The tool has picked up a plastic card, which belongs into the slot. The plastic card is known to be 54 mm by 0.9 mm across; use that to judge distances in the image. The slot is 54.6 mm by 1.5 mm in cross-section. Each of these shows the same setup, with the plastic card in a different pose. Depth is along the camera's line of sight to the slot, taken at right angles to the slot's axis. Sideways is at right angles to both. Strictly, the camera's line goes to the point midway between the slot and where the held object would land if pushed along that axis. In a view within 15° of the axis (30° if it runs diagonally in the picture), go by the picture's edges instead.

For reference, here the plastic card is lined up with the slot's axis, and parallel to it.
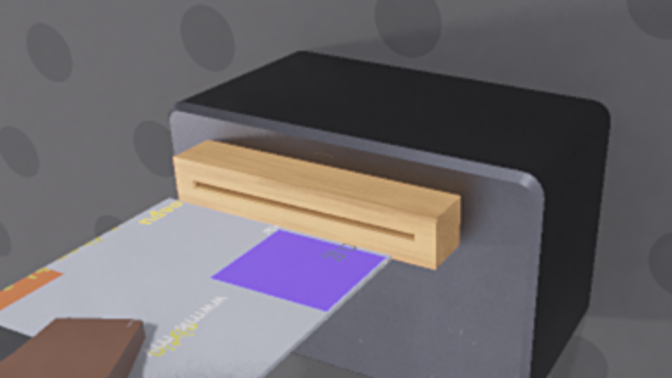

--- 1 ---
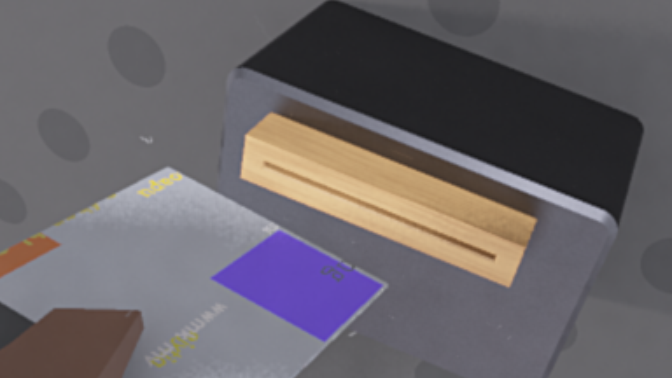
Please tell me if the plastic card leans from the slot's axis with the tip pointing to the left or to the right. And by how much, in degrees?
9.7 degrees right

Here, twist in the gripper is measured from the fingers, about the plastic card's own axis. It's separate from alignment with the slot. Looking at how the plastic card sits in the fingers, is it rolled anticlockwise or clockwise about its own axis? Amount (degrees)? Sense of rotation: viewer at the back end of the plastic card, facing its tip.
15.2 degrees clockwise

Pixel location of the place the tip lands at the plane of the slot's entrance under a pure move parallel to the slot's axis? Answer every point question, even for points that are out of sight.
[309, 186]

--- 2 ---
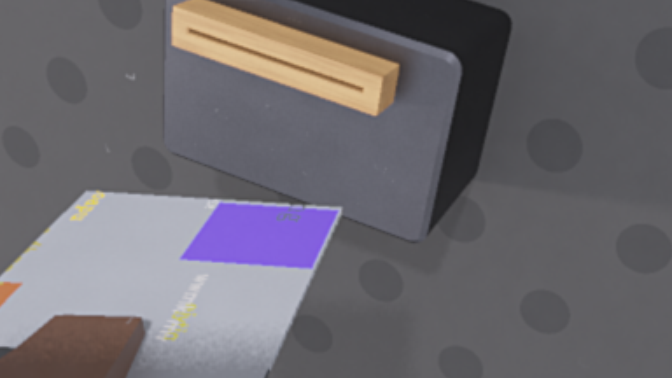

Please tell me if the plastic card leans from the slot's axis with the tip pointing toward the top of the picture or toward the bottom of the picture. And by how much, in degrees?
9.7 degrees up

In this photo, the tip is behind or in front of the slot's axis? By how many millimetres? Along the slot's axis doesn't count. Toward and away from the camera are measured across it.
17.2 mm in front

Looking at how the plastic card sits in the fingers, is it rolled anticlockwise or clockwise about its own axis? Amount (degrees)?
0.6 degrees anticlockwise

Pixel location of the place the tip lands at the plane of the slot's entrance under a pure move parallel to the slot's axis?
[358, 94]

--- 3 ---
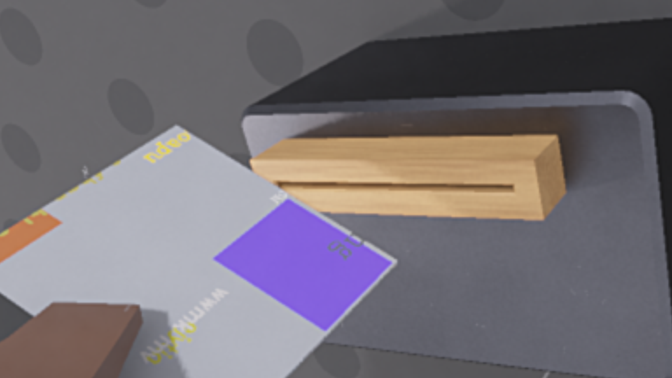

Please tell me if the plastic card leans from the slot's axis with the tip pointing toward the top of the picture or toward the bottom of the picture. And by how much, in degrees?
2.3 degrees up

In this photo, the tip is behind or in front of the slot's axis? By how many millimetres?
15.3 mm behind

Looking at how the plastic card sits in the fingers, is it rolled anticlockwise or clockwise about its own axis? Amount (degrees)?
19.0 degrees clockwise

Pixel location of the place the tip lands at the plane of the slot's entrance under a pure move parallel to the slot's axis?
[305, 176]

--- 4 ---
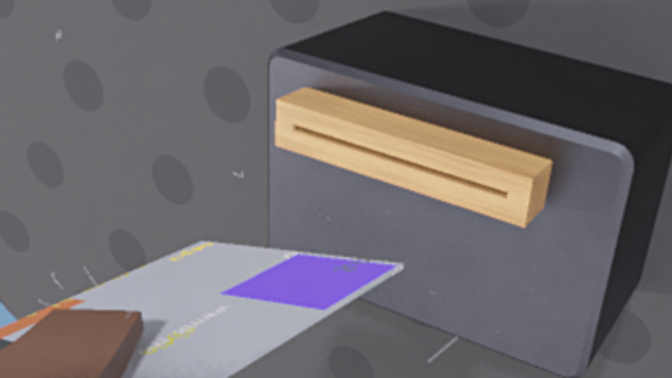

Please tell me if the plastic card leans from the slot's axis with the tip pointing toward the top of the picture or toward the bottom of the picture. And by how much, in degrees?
6.0 degrees down

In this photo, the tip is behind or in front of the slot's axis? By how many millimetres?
12.2 mm behind

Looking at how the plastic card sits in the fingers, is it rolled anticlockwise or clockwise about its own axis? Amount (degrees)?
11.7 degrees anticlockwise

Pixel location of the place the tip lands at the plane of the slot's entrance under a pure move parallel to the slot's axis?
[371, 200]

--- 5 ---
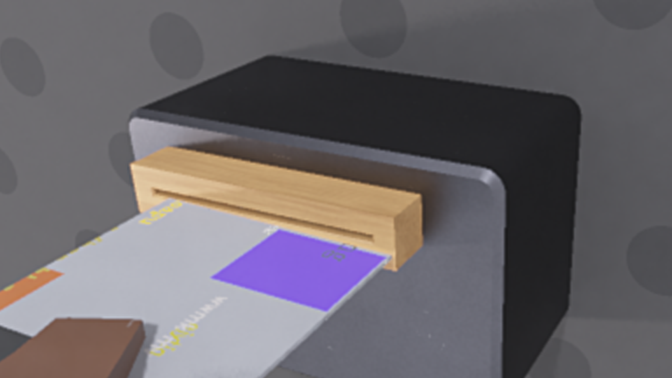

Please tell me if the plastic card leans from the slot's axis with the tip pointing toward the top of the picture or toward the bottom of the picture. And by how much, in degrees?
0.0 degrees

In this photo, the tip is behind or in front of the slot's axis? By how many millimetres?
3.5 mm in front

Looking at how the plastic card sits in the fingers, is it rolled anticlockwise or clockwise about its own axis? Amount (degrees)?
0.0 degrees

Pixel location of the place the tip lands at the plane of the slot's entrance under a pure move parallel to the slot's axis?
[278, 224]

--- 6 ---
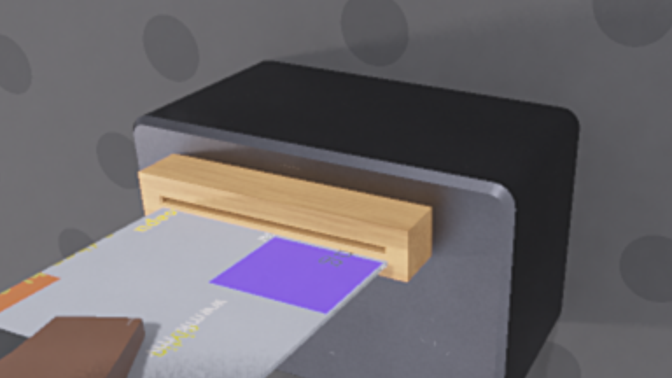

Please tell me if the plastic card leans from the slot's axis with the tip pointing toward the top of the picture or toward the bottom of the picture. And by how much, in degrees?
2.1 degrees down

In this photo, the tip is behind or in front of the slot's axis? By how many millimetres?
2.0 mm in front

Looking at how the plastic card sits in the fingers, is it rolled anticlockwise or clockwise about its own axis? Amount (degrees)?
0.0 degrees

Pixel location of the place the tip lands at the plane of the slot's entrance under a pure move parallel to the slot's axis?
[279, 227]

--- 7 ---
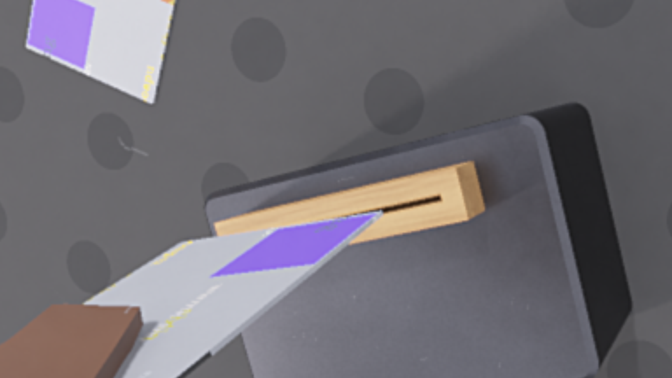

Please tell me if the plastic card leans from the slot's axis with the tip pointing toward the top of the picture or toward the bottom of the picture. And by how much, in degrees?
10.7 degrees up

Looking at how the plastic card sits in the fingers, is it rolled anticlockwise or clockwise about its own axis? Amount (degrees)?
21.1 degrees anticlockwise

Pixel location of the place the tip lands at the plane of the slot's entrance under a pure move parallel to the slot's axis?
[330, 209]
